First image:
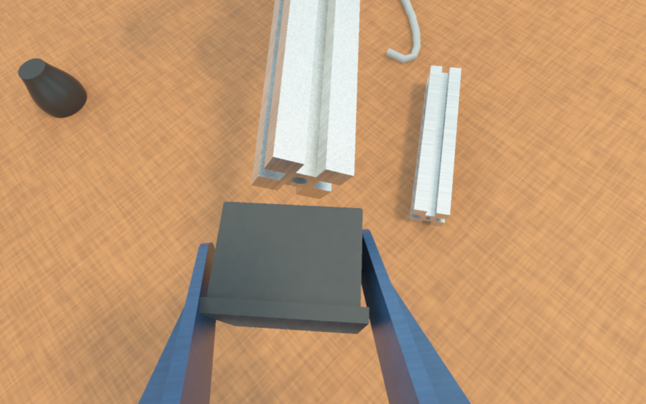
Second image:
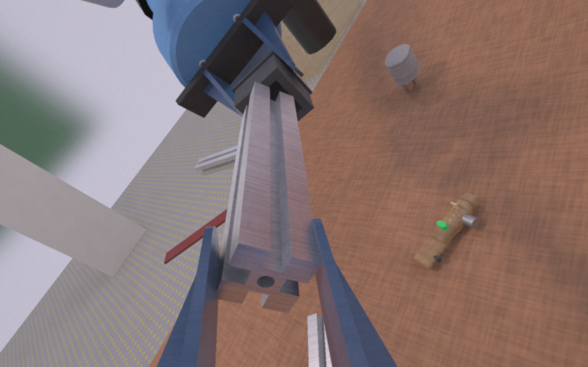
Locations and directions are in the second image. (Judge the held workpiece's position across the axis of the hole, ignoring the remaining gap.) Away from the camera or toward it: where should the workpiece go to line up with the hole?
Away from it
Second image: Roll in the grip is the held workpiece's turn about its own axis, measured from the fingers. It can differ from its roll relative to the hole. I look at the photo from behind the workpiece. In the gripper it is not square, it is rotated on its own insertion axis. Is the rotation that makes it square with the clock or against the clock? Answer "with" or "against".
against
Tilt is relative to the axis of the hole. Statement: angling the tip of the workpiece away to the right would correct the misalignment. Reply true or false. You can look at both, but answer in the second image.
false
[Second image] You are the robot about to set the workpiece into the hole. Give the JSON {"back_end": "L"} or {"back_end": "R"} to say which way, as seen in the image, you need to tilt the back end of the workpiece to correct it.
{"back_end": "R"}
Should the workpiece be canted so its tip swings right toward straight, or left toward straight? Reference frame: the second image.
Left
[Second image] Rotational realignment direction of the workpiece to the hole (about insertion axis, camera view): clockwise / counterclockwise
clockwise
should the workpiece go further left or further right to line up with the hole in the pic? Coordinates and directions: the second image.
further right
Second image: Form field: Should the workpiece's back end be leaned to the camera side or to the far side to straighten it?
The back end should be leaned 3° to the far side.
